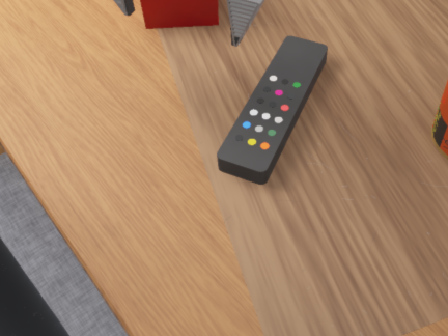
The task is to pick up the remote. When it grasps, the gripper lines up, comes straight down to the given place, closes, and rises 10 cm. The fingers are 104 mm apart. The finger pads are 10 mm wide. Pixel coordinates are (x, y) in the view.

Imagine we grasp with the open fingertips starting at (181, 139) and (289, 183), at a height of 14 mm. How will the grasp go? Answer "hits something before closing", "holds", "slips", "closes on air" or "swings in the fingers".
holds
